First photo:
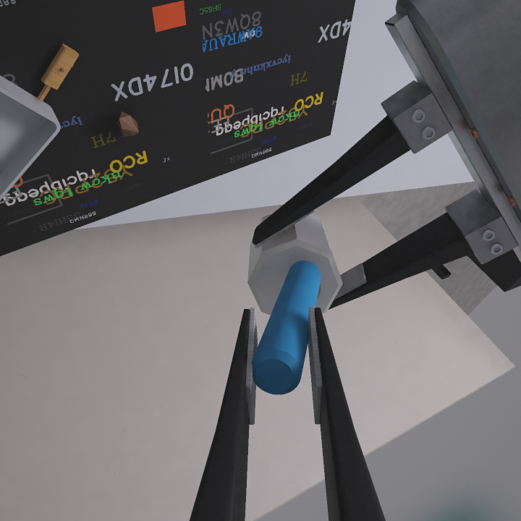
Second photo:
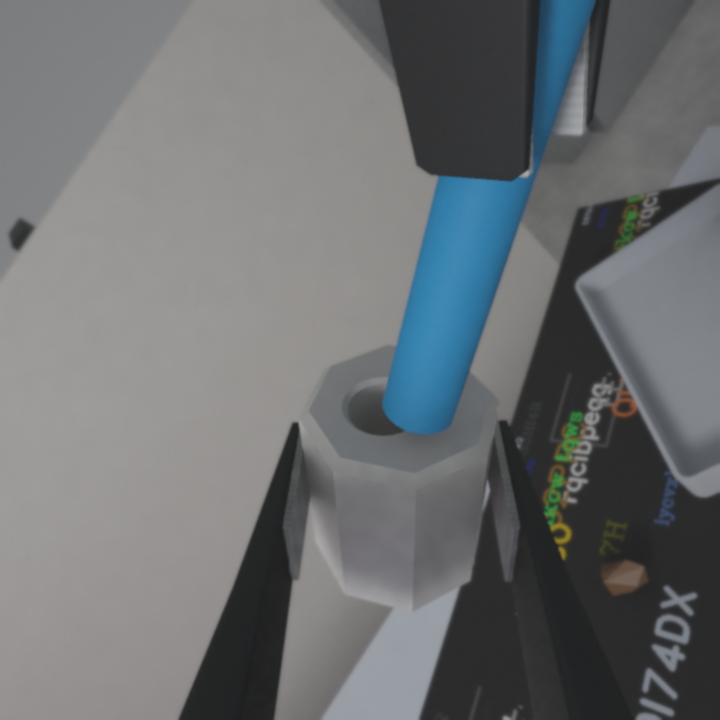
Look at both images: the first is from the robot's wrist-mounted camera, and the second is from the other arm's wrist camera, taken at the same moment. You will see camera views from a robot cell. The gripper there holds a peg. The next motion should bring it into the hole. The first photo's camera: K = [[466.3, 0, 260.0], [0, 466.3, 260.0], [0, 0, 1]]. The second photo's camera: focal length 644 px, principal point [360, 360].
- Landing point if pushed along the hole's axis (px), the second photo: [415, 426]
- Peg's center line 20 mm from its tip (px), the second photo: [439, 337]
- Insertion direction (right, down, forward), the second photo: [0.04, 0.76, 0.65]
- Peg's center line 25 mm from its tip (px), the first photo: [298, 295]
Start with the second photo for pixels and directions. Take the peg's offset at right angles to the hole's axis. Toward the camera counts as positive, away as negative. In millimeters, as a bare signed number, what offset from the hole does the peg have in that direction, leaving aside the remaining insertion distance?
6.1
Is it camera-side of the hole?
Yes.
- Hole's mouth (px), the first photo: [301, 289]
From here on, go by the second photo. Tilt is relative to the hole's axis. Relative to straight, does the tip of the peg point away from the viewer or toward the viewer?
toward
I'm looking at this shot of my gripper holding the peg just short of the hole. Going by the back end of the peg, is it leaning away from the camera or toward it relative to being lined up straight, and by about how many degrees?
Away from the camera, 5°
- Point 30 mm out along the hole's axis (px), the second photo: [381, 290]
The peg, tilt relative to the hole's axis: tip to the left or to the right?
Left
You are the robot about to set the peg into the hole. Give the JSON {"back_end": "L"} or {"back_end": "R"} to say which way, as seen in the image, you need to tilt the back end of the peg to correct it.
{"back_end": "L"}
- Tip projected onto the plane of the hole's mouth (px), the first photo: [304, 271]
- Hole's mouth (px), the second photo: [383, 405]
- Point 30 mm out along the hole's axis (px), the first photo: [306, 324]
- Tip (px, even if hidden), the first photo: [304, 274]
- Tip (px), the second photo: [415, 416]
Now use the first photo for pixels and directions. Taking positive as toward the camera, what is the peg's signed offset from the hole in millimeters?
+8.8 mm
